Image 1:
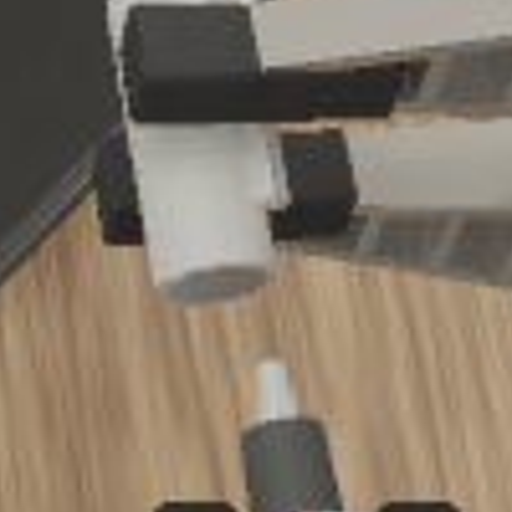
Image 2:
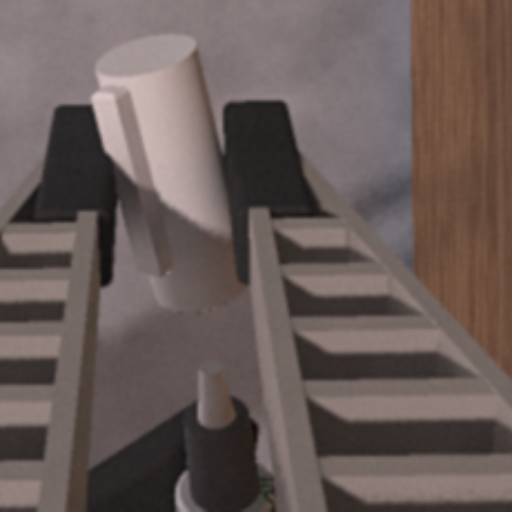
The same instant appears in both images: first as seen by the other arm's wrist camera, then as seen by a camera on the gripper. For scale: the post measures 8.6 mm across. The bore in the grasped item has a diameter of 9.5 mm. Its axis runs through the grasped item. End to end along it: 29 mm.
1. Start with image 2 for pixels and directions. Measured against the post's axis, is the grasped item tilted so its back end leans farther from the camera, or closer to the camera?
farther
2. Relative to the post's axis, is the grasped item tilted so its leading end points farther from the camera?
no
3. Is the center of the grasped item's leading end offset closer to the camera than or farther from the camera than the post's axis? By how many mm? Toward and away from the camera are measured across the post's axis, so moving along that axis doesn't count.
farther, 3.5 mm
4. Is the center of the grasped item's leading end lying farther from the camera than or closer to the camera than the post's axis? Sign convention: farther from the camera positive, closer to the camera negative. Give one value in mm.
3.5
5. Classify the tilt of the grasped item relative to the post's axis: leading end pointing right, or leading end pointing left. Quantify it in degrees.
right, 6°
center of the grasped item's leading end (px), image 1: (217, 286)
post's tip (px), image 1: (269, 366)
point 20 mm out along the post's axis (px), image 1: (234, 174)
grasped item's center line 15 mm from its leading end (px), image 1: (190, 136)
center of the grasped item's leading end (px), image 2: (203, 284)
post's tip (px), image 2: (210, 367)
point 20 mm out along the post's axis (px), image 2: (191, 212)
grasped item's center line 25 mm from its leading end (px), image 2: (154, 89)
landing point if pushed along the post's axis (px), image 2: (211, 348)
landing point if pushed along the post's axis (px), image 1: (232, 370)
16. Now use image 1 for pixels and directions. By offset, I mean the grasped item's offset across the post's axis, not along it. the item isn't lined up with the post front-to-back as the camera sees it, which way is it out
forward, toward the camera
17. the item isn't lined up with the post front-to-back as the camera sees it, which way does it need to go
back, away from the camera
